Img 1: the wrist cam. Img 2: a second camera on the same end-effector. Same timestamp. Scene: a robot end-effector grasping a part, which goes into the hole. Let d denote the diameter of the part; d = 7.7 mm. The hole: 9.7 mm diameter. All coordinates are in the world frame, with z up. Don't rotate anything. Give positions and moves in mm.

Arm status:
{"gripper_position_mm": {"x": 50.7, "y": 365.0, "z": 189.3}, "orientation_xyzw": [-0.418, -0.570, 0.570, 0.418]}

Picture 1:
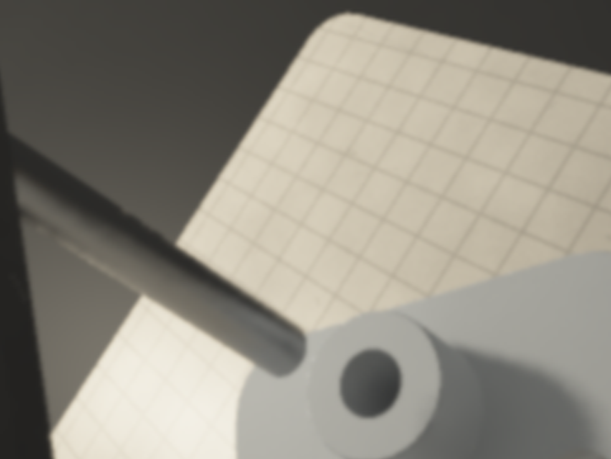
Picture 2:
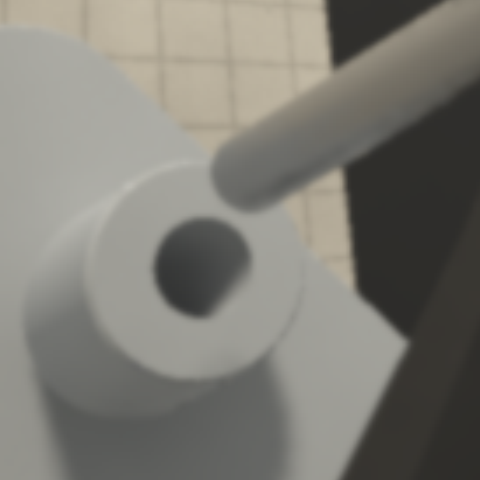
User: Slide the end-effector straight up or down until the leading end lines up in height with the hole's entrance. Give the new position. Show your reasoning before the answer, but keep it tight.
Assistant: Now at {"x": 50.7, "y": 365.0, "z": 189.3}
Move by {"x": 0.0, "y": 0.0, "z": -12.0}
x: 50.7 + 0.0 = 50.7
y: 365.0 + 0.0 = 365.0
z: 189.3 - 12.0 = 177.3
Answer: {"x": 50.7, "y": 365.0, "z": 177.3}

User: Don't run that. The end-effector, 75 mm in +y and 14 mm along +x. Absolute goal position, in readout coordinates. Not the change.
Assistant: {"x": 64.7, "y": 440.0, "z": 189.3}
